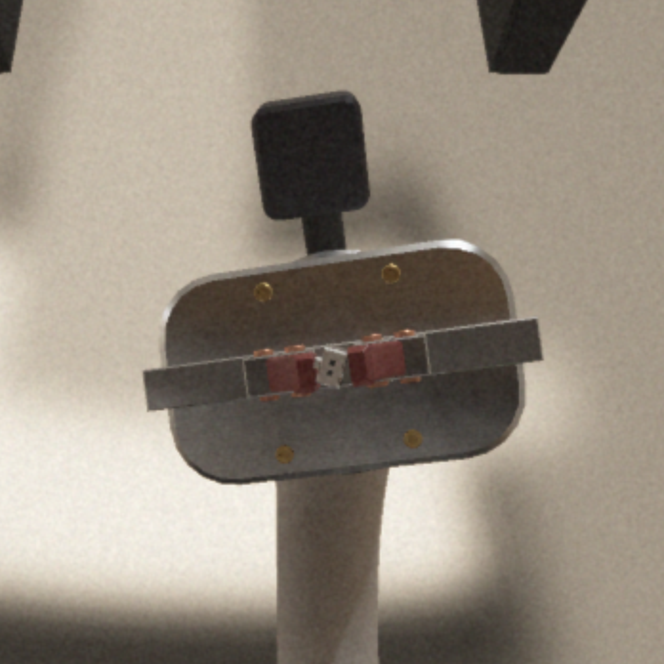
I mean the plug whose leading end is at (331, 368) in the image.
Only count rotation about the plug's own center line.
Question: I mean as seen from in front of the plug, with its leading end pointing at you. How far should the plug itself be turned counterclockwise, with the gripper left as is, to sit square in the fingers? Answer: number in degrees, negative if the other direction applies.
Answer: 22

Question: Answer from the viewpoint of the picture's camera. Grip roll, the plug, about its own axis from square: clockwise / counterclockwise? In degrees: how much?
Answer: clockwise, 22 deg
